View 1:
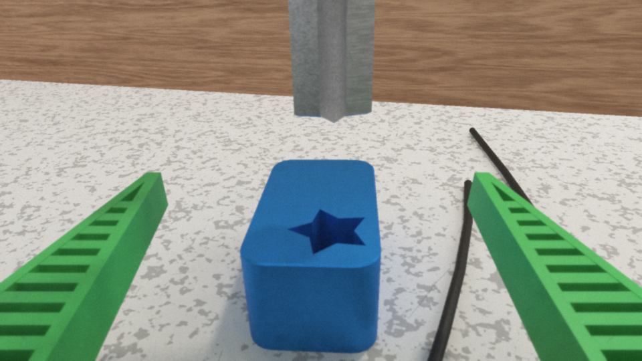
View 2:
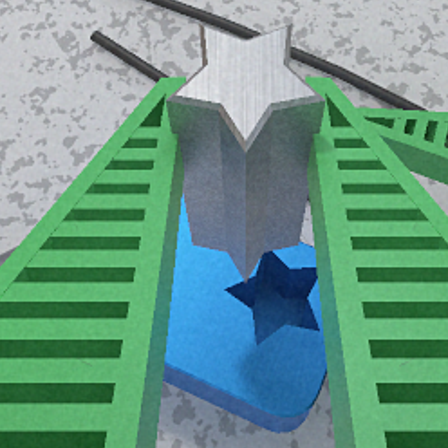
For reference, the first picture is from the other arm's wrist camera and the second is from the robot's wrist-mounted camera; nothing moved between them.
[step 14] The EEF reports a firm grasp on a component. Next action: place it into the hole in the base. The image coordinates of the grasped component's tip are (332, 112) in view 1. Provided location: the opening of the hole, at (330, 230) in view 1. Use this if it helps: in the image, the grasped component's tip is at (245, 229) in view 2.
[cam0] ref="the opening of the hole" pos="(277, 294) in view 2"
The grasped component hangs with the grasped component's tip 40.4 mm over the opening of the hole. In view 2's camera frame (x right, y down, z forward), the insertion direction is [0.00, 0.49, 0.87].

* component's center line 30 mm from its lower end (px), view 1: (331, 17)
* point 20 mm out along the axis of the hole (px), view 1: (329, 180)
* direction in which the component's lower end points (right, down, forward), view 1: [0.03, 0.89, 0.46]
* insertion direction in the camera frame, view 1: [0.03, 0.89, 0.46]
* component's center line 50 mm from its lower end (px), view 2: (245, 137)
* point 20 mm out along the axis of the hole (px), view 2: (280, 274)
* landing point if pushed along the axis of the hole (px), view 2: (245, 277)
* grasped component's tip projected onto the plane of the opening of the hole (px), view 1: (333, 215)
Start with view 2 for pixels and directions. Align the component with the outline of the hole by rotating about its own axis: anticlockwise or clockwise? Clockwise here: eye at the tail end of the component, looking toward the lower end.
clockwise
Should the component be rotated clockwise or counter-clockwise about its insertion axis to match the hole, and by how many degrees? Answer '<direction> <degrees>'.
clockwise 23.5
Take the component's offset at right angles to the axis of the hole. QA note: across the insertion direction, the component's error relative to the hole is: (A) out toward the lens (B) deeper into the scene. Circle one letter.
B
